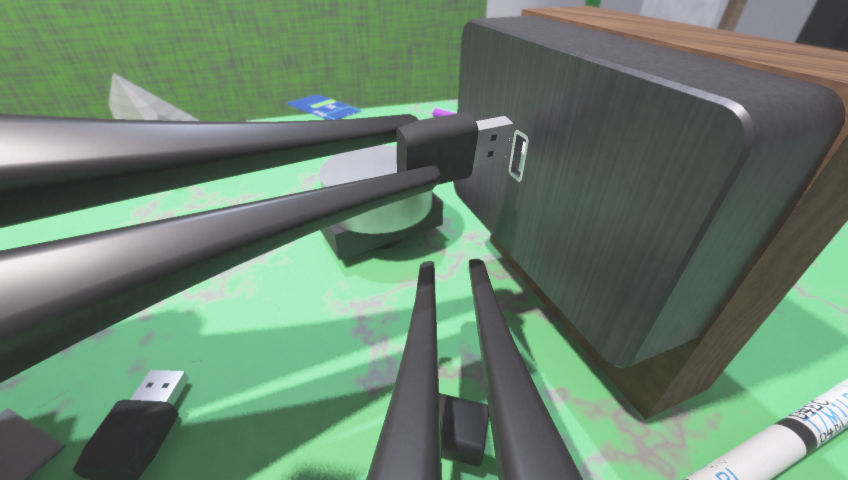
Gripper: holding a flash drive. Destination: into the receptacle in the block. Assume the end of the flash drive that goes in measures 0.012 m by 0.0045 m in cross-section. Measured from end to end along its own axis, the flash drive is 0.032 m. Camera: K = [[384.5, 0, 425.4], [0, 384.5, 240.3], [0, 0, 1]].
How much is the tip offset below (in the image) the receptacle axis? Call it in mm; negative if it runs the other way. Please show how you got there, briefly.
Tip at (505, 138), receptacle at (518, 156)
Gap along the axis ≈ 5.4 mm
Pushed straight in, it lands at (521, 135)
Its miss has a component of 20.0 px up in the image
Scale that way ≈ 3.43 px/mm
Offset = 20.0 / 3.43 = 5.8 mm
Answer: -5.8
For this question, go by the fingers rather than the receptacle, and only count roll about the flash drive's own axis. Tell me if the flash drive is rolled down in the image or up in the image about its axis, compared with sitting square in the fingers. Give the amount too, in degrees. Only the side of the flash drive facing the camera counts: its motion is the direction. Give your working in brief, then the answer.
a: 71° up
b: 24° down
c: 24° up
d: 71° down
Across its tip, its midline runs from (501, 155) to (509, 119)
Square in the fingers, that would run from (497, 149) to (513, 125)
So it's rolled about 24° up in the image
Answer: c
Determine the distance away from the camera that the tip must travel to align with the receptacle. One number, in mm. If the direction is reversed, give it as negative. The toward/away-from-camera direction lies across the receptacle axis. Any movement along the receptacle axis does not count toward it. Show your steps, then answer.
Tip at (505, 138), receptacle at (518, 156)
Gap along the axis ≈ 5.4 mm
Pushed straight in, it lands at (521, 135)
Its miss has a component of 5.8 px closer to the camera
Scale that way ≈ 1.93 px/mm
Offset = 5.8 / 1.93 = 3.0 mm
Answer: 3.0
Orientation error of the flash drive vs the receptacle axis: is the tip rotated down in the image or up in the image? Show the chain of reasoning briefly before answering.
Tip at (505, 138)
30 mm back along its center line: (408, 158)
If it were straight, that would be at (407, 154)
The difference has a component of 4.1 px down in the image
At about 3.87 px/mm, that's 4.1 / 3.87 = 1.1 mm
Its rear end leans asin(1.1 / 30) = 2° that way, so its tip points up in the image
Answer: up
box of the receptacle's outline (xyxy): [510, 133, 526, 178]
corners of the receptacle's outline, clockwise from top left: (516, 133), (526, 139), (519, 178), (510, 171)
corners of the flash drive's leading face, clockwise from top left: (505, 115), (513, 123), (505, 159), (497, 151)
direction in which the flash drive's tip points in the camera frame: [0.92, -0.26, 0.29]
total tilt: 2°
